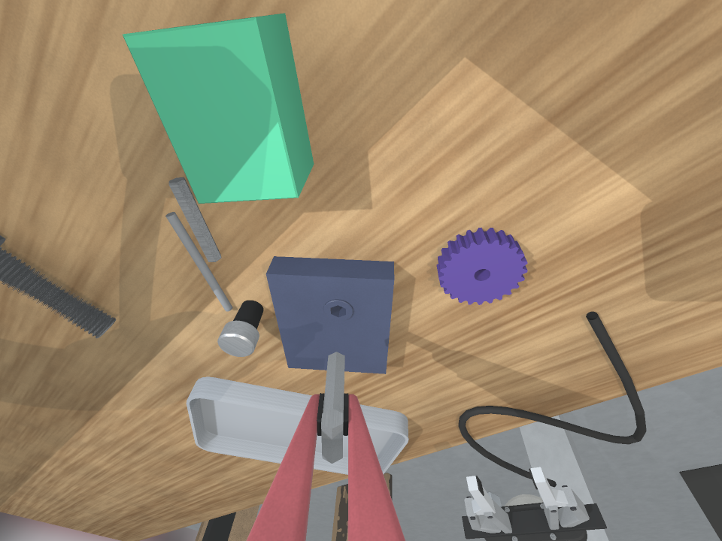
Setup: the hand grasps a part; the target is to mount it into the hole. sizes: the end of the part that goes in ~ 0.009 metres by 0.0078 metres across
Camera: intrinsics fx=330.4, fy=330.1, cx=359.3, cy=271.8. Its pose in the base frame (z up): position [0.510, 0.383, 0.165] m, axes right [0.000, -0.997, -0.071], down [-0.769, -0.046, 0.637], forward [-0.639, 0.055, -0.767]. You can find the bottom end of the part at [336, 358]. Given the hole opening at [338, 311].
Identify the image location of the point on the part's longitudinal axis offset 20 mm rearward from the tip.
[334, 389]
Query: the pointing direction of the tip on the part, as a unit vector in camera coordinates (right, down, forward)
[-0.03, -0.41, 0.91]
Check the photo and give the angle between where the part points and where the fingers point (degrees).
0
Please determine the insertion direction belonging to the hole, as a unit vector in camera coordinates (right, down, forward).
[0.07, -0.64, 0.77]
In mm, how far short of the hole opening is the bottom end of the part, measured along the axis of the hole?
31.0 mm
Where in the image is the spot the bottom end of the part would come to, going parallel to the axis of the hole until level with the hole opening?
[343, 311]
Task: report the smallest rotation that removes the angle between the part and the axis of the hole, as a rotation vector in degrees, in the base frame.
[-5, -16, 0]
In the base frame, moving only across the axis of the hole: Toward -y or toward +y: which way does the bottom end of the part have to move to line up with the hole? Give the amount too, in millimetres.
3.0 mm +y
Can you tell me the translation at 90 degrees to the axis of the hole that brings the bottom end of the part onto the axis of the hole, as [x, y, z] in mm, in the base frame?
[-0.2, 3.0, 0.0]
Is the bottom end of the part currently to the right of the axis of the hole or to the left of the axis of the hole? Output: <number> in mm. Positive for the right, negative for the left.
2.9
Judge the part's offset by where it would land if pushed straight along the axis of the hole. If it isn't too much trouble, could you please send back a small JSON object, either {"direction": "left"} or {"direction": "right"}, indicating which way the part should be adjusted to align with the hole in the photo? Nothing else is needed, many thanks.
{"direction": "left"}
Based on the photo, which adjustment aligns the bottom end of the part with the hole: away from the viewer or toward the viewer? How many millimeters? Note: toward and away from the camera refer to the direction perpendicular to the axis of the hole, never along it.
0.6 mm away
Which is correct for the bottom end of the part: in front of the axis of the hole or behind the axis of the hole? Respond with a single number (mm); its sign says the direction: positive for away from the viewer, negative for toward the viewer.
-0.6
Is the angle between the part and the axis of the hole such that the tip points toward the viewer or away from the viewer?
Away
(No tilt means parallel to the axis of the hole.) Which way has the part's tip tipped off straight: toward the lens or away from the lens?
Away from the lens, by 16°.
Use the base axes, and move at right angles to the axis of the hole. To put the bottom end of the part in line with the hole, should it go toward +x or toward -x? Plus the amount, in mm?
0.2 mm -x
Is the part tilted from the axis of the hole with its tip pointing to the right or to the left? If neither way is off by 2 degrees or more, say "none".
Left
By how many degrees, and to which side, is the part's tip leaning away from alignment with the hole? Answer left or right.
3 degrees, left
